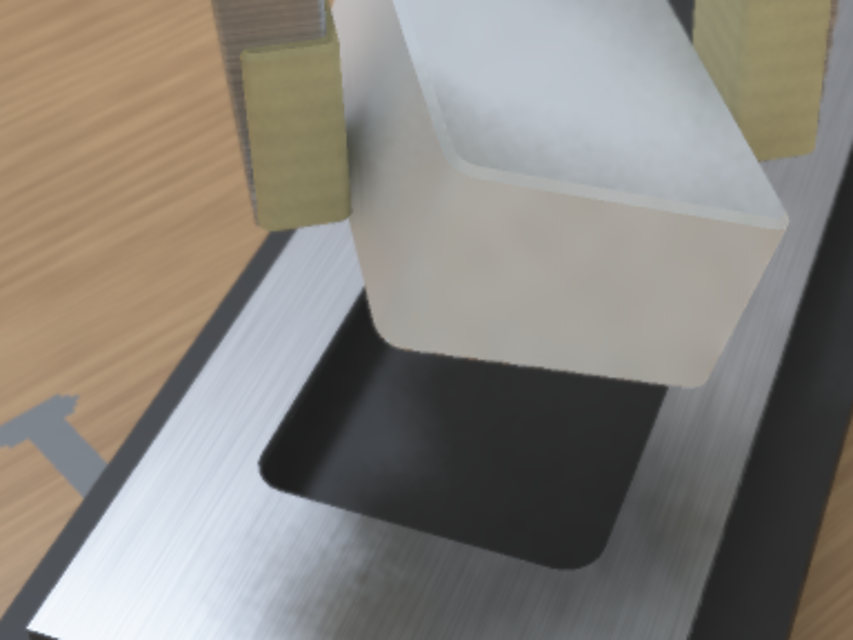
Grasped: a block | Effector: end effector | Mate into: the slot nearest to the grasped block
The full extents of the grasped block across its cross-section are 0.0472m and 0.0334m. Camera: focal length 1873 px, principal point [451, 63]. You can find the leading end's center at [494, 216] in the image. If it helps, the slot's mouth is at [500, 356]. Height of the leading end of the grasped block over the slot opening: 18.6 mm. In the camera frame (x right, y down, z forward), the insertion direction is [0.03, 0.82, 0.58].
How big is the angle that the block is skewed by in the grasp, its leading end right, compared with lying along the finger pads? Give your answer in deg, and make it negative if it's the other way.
-21
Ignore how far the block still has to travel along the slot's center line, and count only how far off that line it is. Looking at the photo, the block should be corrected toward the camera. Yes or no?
Yes
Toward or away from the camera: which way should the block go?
Toward the camera
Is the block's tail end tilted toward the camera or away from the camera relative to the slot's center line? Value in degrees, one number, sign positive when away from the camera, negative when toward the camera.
6
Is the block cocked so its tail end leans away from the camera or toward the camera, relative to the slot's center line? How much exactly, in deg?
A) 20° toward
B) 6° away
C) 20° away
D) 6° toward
B
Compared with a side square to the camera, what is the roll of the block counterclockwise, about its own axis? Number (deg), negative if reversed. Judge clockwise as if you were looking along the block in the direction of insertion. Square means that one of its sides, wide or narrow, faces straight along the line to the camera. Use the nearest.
26
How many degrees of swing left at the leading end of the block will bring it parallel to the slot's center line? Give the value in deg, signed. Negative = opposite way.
-21
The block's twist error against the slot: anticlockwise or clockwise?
The twist error is anticlockwise.
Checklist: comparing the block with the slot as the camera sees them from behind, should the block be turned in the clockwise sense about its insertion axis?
Yes
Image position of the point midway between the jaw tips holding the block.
[528, 148]
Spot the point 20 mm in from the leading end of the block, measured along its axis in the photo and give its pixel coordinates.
[564, 52]
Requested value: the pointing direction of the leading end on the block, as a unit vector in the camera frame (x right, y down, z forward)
[-0.33, 0.82, 0.46]
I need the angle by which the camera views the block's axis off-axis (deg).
59°
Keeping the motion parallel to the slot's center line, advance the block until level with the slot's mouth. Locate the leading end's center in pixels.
[496, 350]
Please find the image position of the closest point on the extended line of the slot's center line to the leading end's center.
[498, 222]
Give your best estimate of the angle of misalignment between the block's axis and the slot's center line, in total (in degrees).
21°
